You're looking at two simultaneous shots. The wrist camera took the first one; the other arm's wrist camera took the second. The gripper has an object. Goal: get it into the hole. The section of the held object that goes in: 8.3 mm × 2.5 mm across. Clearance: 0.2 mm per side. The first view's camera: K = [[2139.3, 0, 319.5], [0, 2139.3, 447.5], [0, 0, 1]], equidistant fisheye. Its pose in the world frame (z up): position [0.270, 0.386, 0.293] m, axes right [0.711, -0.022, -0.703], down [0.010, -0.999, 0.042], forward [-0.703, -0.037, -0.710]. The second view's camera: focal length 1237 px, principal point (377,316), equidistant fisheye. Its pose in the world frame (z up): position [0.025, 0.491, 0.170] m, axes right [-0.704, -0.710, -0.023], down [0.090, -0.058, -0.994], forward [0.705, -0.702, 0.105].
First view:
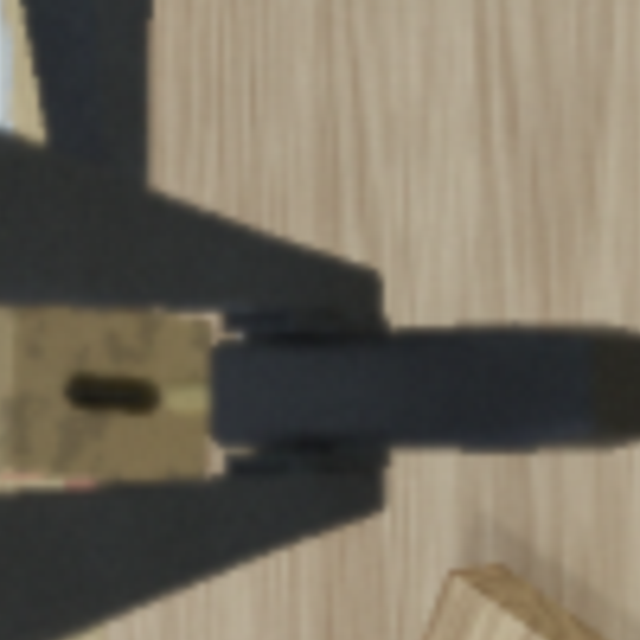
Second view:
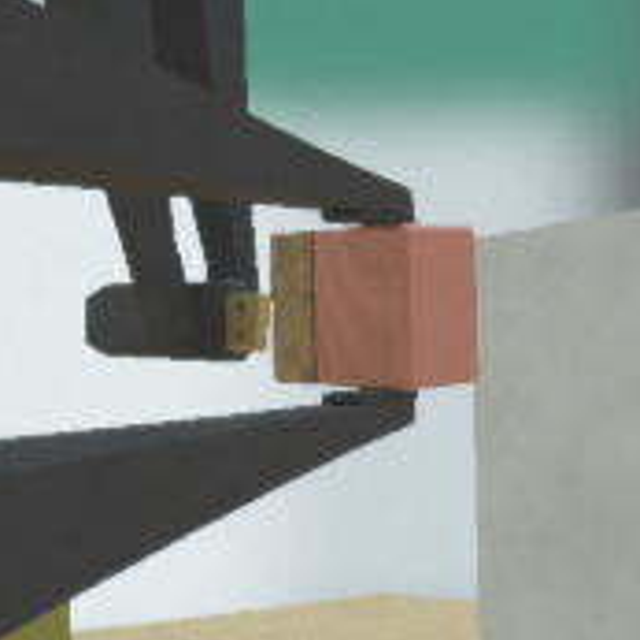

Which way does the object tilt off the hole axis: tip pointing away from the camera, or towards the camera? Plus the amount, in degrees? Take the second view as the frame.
0°
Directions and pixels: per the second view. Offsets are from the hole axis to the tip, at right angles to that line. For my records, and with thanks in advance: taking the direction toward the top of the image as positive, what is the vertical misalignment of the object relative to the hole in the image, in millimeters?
-2 mm
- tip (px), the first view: (208,395)
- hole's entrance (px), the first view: (113,393)
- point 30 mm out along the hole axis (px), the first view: (374,387)
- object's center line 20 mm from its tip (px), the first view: (391,391)
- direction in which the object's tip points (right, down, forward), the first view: [-0.64, -0.01, 0.77]
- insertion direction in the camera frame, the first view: [-0.64, -0.01, 0.77]
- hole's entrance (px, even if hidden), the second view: (307,306)
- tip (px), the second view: (263,322)
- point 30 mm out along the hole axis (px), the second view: (173,306)
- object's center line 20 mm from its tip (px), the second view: (177,321)
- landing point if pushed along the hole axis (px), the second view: (308,322)
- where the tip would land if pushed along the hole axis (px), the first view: (136,396)
